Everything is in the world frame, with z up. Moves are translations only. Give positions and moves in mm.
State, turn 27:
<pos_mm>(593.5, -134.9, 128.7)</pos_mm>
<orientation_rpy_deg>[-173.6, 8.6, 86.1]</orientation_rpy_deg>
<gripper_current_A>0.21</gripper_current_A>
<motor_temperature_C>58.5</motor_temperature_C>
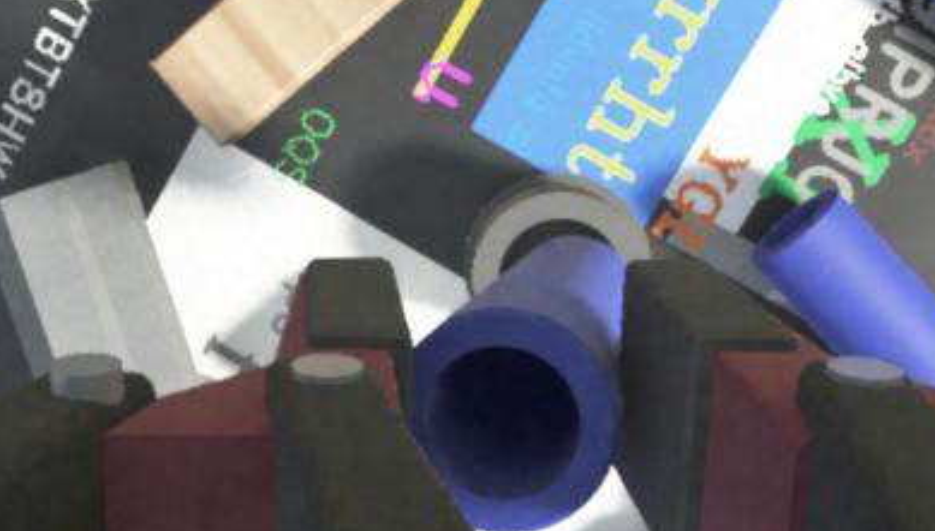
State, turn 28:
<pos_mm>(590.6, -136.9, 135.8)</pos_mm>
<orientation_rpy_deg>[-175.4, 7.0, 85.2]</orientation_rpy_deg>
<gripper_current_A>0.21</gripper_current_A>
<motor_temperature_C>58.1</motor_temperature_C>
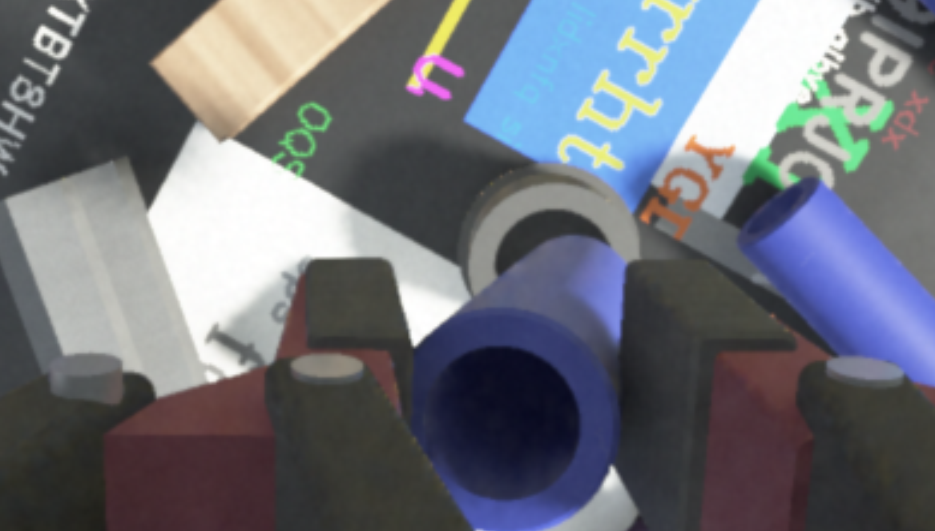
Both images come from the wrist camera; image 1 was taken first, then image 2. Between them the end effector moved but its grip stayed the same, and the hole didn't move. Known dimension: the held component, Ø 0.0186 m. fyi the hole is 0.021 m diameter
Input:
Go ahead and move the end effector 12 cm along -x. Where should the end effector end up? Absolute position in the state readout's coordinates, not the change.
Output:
(470.6, -136.9, 135.8)
